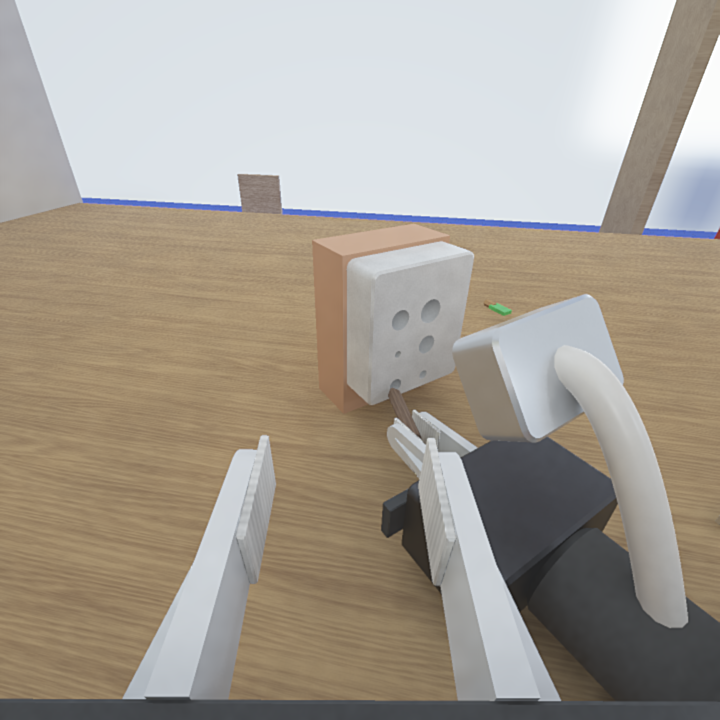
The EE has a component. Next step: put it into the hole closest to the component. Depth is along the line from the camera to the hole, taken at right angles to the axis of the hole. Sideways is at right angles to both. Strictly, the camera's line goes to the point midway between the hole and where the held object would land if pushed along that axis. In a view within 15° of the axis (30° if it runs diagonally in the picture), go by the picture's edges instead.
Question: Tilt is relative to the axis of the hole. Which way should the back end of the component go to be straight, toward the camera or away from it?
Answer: Away from the camera, by 14°.
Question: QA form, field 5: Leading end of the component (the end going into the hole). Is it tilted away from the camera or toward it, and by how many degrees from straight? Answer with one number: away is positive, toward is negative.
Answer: 14°
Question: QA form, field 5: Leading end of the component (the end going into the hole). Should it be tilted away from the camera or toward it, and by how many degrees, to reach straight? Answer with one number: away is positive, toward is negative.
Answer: -14°
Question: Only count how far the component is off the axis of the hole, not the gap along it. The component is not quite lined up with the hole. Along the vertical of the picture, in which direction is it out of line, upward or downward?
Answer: Downward
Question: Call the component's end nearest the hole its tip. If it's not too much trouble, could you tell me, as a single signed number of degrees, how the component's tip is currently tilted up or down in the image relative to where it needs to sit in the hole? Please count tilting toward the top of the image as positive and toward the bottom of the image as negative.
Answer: +17°
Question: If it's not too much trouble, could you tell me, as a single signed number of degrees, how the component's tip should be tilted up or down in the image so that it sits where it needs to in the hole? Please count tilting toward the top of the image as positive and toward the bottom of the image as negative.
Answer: -17°
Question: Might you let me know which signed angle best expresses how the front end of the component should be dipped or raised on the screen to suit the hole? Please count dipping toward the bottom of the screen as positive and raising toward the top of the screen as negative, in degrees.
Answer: +17°
